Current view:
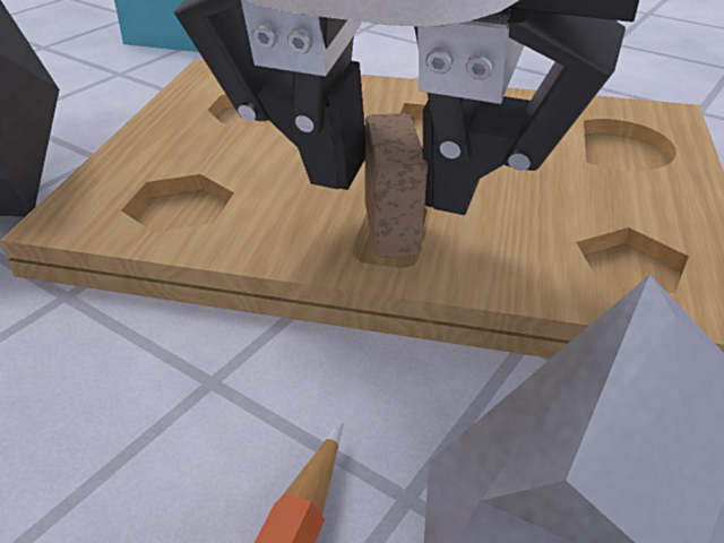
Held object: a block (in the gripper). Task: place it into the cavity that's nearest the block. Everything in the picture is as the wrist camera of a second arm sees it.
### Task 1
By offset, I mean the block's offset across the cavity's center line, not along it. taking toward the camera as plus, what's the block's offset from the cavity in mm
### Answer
+5.8 mm

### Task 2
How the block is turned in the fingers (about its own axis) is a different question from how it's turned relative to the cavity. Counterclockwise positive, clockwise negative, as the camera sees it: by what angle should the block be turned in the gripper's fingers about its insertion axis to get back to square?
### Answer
-26.8°

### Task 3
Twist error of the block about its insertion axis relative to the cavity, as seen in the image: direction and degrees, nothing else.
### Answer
counterclockwise 18.1°

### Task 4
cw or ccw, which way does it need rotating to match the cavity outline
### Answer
cw

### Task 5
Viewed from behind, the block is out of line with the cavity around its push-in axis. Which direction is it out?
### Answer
Counterclockwise
